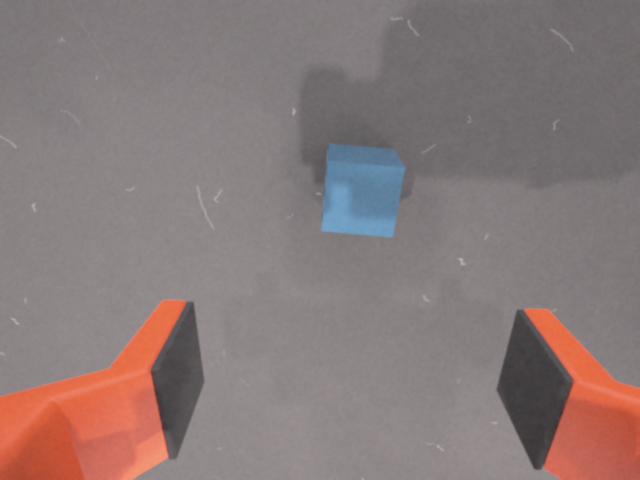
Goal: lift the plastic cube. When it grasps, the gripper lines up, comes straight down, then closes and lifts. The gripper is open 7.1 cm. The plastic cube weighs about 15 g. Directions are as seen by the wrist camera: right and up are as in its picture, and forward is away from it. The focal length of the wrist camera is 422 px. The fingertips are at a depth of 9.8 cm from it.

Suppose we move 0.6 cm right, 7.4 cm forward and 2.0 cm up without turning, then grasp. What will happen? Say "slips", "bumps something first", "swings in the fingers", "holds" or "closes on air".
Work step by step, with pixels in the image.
Open fingertips: (267, 249) and (441, 253)
Their height above the table: 0.9 cm
Way in: clear.
Between the pads: nothing. They close 0.3 cm to the side of it.
Answer: closes on air

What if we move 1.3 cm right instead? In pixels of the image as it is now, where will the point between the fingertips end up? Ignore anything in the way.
(406, 349)

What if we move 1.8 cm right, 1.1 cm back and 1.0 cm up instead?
(443, 313)

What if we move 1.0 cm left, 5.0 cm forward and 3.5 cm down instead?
(313, 411)

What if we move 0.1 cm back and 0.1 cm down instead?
(352, 352)
